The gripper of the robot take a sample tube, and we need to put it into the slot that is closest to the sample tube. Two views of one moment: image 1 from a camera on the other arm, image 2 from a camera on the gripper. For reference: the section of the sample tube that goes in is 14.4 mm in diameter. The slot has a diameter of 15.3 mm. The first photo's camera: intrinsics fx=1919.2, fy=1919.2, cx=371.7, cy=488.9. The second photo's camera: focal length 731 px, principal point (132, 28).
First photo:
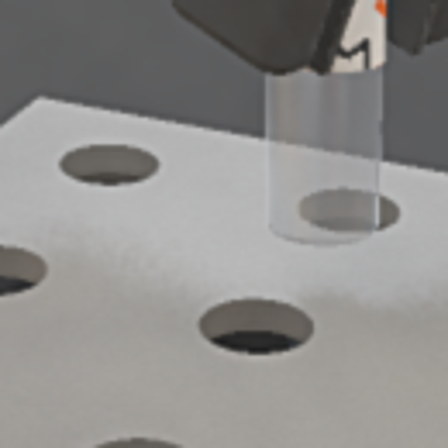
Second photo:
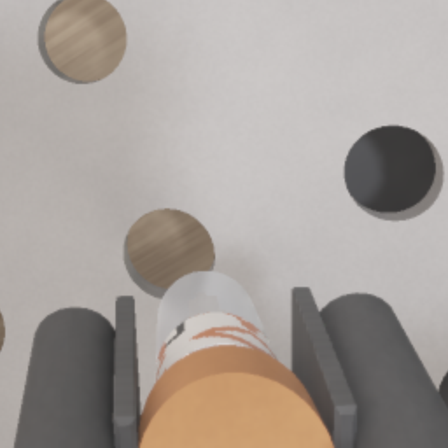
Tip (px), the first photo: (322, 230)
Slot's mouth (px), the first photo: (256, 325)
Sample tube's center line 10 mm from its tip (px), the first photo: (323, 154)
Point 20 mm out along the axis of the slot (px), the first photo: (260, 185)
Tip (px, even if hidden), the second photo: (206, 319)
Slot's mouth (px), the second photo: (168, 254)
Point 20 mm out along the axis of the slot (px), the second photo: (155, 302)
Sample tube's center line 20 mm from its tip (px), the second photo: (216, 370)
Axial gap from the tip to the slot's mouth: 13.3 mm
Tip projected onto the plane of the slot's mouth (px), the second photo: (209, 285)
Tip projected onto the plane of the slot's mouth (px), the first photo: (318, 321)
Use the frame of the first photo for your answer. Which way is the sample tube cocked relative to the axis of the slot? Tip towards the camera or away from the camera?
Towards
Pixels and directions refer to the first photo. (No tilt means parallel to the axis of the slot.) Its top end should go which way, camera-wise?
Toward the camera.
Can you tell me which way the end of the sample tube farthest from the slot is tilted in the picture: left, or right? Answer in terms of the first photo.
Left
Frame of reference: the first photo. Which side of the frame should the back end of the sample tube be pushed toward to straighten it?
Right
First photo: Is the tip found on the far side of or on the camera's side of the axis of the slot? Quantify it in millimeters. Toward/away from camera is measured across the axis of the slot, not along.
1.9 mm to the far side
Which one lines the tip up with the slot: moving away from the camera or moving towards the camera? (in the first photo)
Towards
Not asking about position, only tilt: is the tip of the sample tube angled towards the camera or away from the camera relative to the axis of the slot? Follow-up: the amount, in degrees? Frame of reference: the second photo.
8° away
